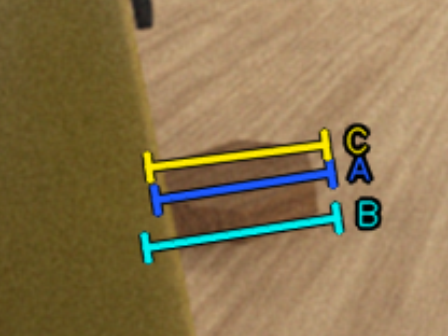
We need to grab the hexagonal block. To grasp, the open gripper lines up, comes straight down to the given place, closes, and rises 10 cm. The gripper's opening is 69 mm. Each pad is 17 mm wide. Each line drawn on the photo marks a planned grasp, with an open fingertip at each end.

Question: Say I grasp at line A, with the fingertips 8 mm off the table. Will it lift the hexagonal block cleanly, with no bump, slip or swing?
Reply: Yes
